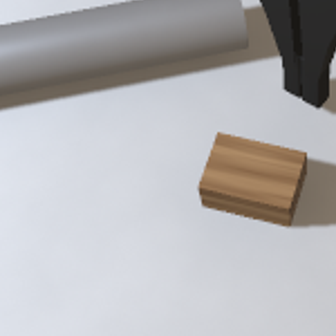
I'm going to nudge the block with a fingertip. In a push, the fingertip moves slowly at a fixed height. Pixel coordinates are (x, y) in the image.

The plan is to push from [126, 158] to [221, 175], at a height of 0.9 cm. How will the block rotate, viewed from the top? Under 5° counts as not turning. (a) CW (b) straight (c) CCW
b
